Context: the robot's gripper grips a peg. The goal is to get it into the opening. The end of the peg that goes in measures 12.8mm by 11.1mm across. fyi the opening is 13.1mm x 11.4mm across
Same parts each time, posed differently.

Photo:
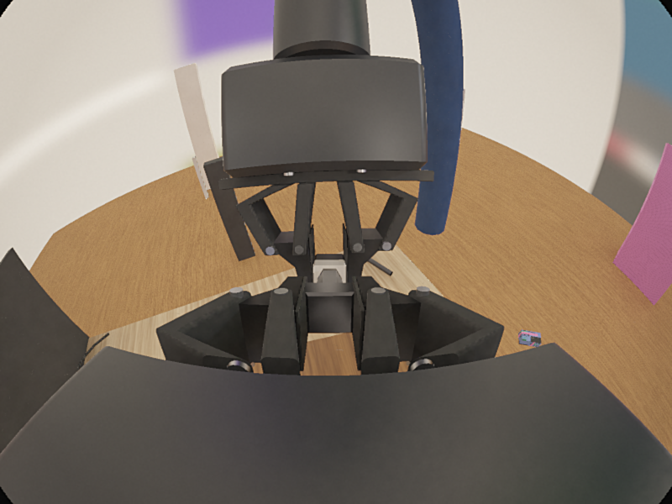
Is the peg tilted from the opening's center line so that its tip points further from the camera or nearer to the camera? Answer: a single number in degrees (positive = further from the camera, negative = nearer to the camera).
0.0
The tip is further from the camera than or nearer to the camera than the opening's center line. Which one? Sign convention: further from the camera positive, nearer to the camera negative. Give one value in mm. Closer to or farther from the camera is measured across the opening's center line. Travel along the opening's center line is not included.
0.0
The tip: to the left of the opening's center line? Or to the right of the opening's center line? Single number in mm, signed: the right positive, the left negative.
0.0
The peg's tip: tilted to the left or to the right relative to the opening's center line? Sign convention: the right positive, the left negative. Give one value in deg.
0.0
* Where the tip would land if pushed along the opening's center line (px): (329, 278)
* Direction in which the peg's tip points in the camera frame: [-0.03, -0.26, 0.97]
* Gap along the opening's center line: 1.9 mm

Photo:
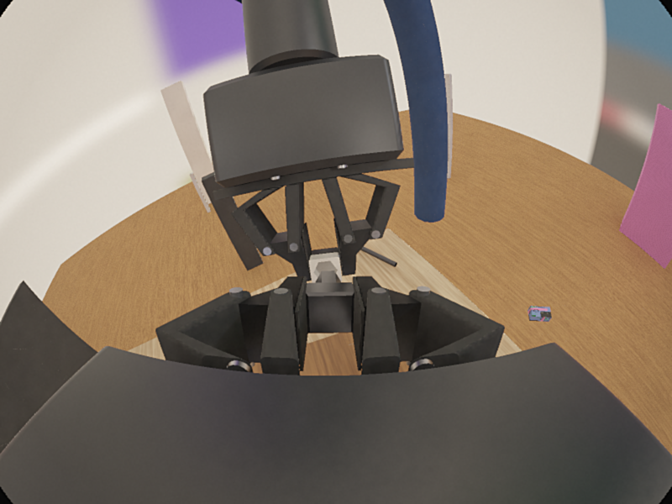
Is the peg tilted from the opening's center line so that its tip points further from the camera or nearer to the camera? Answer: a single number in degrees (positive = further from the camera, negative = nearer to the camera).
0.2
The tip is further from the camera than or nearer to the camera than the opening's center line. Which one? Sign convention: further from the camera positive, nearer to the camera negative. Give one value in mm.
1.3
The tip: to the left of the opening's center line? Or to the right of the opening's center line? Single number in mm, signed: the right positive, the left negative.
1.5
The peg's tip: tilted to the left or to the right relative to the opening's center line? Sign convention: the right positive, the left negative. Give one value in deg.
-1.4
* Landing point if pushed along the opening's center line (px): (328, 273)
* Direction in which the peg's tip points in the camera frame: [-0.05, -0.25, 0.97]
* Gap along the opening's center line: 10.4 mm

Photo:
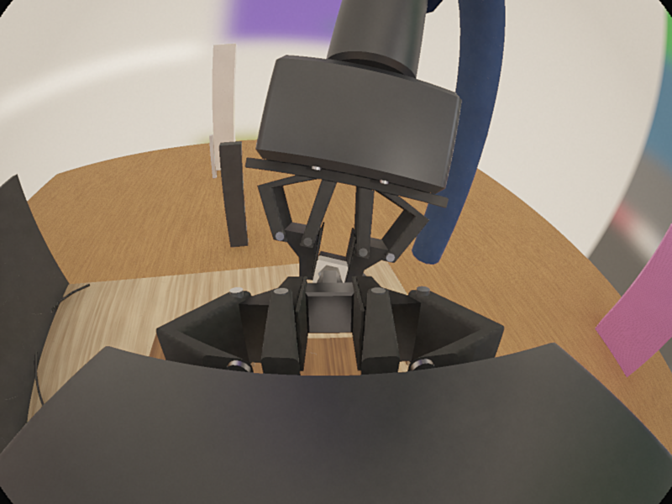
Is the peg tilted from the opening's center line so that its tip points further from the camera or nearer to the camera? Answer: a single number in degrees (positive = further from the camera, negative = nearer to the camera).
-2.0
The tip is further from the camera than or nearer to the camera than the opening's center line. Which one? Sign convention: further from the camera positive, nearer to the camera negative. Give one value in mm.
0.1
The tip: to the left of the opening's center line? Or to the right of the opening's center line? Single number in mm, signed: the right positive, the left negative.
0.0
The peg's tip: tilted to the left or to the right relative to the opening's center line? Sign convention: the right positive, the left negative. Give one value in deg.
-1.3
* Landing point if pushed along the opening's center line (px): (329, 276)
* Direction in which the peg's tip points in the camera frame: [-0.03, -0.26, 0.97]
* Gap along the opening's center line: 6.3 mm

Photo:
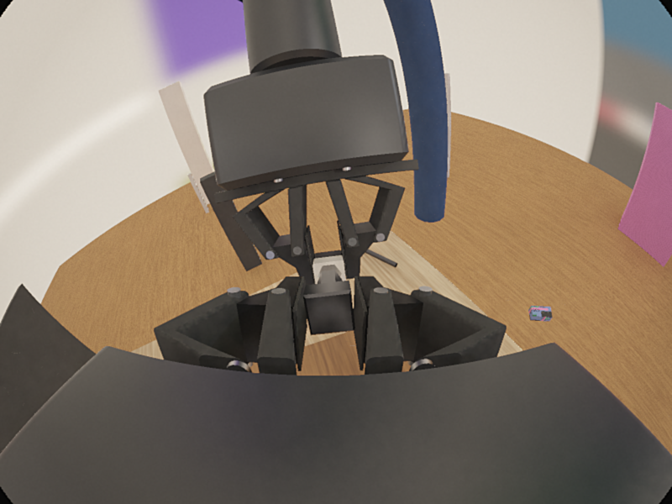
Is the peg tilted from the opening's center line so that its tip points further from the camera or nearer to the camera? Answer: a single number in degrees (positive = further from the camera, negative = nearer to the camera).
0.0
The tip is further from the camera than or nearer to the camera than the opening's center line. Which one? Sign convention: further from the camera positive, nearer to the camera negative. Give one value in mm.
-0.1
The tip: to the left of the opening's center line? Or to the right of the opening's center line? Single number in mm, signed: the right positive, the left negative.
-0.1
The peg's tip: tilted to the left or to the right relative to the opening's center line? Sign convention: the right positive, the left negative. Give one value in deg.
0.4
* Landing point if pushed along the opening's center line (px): (329, 274)
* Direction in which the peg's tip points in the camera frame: [-0.03, -0.26, 0.97]
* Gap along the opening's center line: 8.0 mm

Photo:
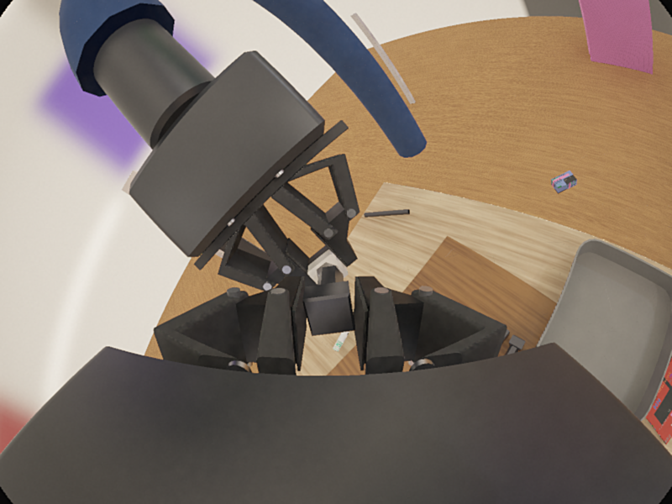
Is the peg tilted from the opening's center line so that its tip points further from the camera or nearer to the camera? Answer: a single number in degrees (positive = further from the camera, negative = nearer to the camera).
-2.6
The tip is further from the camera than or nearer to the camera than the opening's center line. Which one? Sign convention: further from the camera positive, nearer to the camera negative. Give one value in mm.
-0.9
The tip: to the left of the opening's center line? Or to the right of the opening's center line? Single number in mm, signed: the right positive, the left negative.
1.2
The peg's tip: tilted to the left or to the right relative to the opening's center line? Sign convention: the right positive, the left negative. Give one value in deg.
3.6
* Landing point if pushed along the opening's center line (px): (330, 271)
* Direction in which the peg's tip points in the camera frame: [-0.01, -0.35, 0.93]
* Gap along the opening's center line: 5.1 mm

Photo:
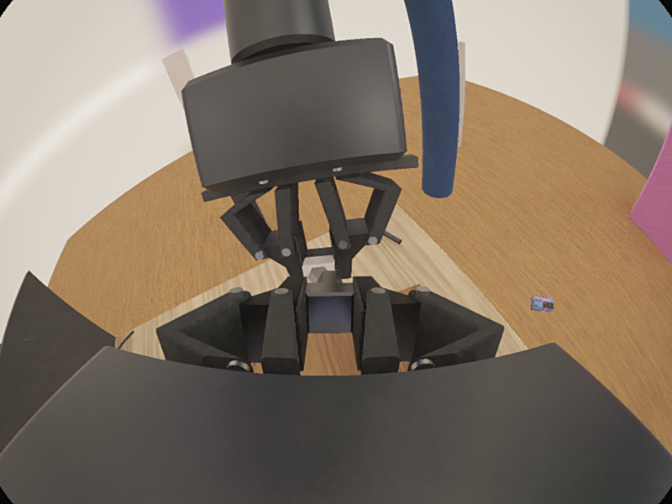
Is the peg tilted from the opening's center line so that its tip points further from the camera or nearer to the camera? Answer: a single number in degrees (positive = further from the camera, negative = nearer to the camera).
8.4
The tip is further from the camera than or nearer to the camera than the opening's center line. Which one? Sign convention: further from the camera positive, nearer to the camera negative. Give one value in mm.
-1.2
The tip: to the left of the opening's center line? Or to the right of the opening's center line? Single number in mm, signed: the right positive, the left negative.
5.4
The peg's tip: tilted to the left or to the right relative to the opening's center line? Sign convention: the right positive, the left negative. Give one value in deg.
-1.0
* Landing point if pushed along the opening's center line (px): (329, 275)
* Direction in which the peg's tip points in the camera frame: [-0.03, -0.26, 0.97]
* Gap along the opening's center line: 5.0 mm

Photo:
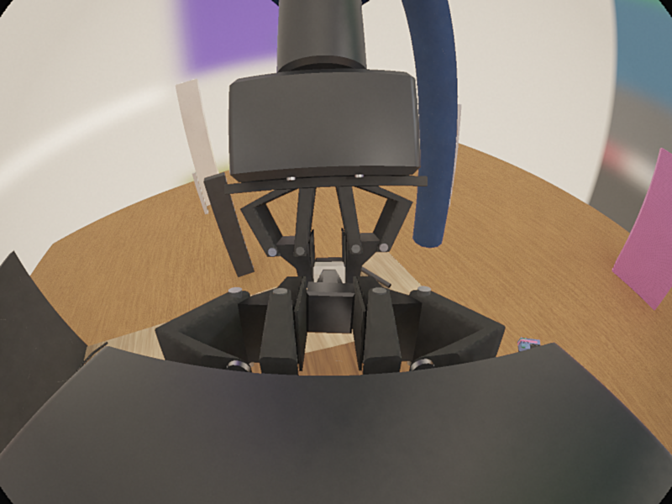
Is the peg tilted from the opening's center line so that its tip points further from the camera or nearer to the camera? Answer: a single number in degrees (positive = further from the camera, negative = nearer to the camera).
-4.0
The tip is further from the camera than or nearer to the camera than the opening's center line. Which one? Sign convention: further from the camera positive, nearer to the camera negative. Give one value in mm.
-1.6
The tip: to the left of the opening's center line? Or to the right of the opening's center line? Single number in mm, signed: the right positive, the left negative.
0.2
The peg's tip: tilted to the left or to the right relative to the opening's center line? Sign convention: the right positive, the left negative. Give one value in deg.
0.4
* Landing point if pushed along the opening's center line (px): (329, 276)
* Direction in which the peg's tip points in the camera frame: [-0.03, -0.26, 0.97]
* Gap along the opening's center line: 6.8 mm

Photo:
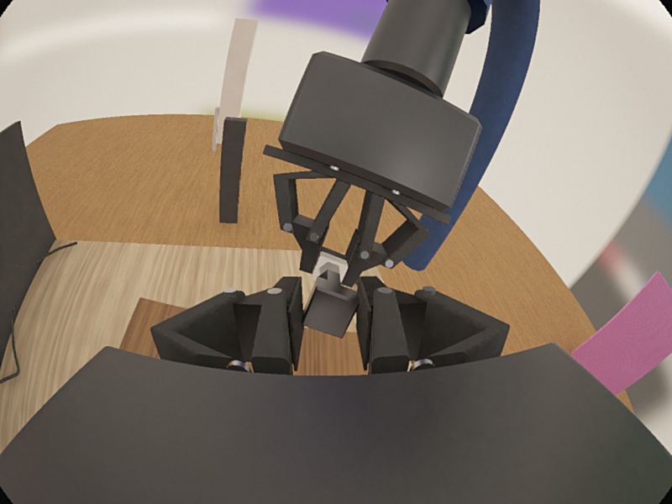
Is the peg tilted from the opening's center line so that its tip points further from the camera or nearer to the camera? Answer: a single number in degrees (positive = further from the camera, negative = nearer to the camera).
0.1
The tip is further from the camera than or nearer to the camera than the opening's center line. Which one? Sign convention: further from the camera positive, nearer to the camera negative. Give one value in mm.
0.0
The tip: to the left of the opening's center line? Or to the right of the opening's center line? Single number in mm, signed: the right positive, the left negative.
0.0
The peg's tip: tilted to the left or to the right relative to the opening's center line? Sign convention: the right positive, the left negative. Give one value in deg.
-0.1
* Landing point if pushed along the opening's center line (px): (329, 272)
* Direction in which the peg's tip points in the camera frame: [-0.03, -0.25, 0.97]
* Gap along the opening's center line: 11.8 mm
